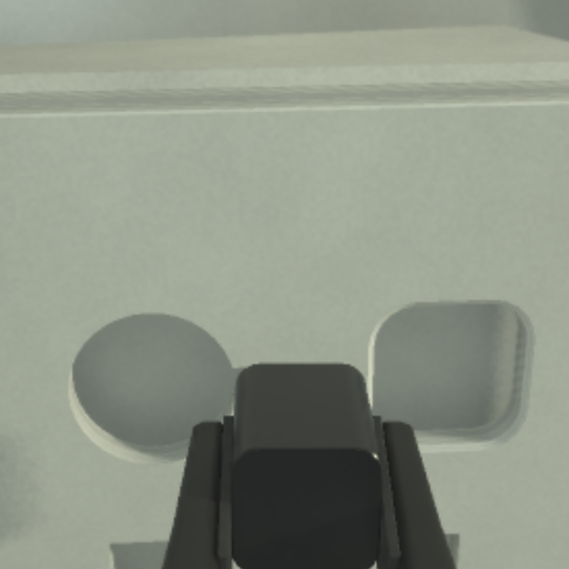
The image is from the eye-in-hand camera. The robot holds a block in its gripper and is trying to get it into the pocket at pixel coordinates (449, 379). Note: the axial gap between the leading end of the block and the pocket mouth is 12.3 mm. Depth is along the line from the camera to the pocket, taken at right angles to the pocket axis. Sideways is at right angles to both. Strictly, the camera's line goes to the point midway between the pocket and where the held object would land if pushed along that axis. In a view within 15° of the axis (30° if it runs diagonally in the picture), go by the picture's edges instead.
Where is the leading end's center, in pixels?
(299, 421)
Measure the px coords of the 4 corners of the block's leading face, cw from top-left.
(235, 362), (366, 362), (361, 477), (236, 477)
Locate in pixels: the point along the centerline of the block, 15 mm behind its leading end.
(304, 485)
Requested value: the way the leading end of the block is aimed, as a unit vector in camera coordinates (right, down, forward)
[0.00, -0.41, 0.91]
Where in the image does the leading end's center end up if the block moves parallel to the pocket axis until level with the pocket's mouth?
(290, 379)
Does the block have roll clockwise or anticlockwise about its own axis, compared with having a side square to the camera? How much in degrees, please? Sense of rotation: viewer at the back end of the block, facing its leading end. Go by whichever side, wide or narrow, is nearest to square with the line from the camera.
4° clockwise
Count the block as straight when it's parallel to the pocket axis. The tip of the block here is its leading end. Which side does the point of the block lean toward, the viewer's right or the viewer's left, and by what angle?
The viewer's right, 4°
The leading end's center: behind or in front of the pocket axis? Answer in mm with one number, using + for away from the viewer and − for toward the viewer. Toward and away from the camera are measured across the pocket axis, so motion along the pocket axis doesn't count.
-8.4
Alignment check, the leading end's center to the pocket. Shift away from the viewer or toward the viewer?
away
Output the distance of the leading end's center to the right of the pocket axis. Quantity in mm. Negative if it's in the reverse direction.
-19.2
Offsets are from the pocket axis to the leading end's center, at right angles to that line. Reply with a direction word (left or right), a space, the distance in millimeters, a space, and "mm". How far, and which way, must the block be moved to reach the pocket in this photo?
right 19.2 mm
